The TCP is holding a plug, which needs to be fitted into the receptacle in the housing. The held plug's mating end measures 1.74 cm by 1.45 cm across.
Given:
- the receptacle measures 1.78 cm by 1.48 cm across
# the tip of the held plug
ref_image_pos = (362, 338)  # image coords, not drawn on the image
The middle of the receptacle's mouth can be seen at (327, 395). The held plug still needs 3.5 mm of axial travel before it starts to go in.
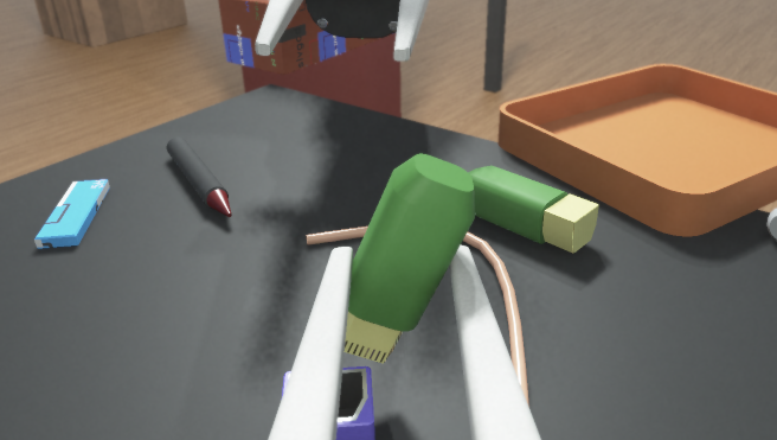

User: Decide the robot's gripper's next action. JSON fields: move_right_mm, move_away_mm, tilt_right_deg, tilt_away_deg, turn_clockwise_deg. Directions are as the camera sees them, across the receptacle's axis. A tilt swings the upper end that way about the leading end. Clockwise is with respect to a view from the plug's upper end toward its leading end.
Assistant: {"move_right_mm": -10.1, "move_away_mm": -15.7, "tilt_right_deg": -23, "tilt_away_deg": 3, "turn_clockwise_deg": -4}
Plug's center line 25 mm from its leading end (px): (397, 267)
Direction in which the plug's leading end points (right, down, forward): [-0.37, 0.81, 0.45]
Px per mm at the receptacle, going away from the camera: 3.0
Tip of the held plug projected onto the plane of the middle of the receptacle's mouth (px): (362, 348)
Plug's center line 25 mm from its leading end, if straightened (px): (358, 261)
